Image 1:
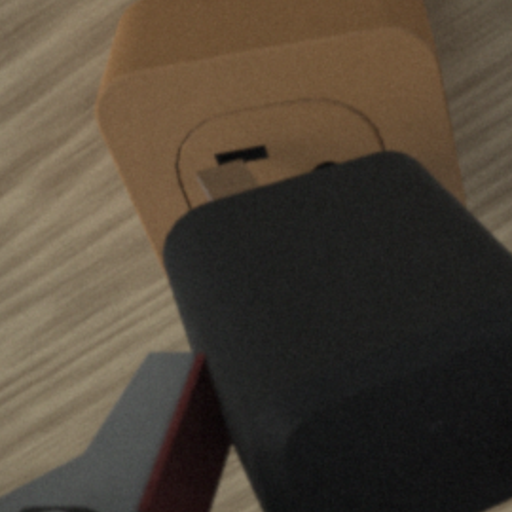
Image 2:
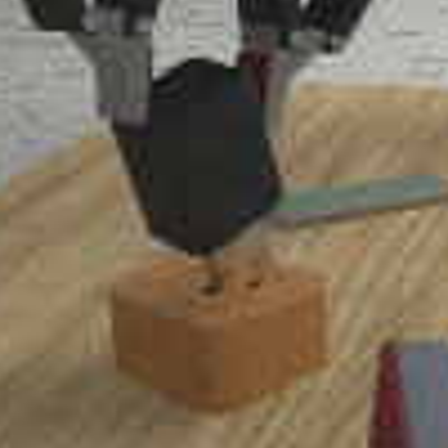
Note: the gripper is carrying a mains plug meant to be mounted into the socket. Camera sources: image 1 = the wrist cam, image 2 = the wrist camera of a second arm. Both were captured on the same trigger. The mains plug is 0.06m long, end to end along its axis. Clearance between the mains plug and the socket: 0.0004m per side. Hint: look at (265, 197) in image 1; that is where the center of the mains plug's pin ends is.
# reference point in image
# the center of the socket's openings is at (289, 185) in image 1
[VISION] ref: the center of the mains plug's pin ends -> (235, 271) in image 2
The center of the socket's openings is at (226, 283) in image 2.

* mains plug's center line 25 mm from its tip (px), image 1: (324, 282)
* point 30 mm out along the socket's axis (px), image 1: (291, 319)
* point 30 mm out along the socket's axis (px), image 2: (220, 181)
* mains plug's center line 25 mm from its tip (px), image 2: (212, 200)
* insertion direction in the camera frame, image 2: [0.06, 0.94, 0.32]
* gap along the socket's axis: 2.6 mm
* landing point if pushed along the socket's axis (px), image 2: (236, 280)
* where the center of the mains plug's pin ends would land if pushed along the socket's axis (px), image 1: (265, 187)

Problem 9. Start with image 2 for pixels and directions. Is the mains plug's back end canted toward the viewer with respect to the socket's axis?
yes

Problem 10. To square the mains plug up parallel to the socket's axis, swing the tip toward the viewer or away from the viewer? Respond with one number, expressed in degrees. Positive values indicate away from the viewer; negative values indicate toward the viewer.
-15

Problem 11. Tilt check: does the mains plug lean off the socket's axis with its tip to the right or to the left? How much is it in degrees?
right, 12°

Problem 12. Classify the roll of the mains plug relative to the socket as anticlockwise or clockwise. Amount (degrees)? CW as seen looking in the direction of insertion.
clockwise, 4°

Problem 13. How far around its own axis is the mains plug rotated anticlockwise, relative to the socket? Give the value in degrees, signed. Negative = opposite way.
-4

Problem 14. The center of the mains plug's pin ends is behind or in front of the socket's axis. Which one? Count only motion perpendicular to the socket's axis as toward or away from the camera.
behind

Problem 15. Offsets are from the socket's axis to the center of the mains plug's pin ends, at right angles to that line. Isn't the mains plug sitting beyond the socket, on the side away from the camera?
Yes

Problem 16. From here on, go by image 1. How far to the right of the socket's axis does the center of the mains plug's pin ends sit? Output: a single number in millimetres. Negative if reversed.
-3.4

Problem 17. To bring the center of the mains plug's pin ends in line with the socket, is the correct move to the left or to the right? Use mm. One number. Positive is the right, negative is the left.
3.4
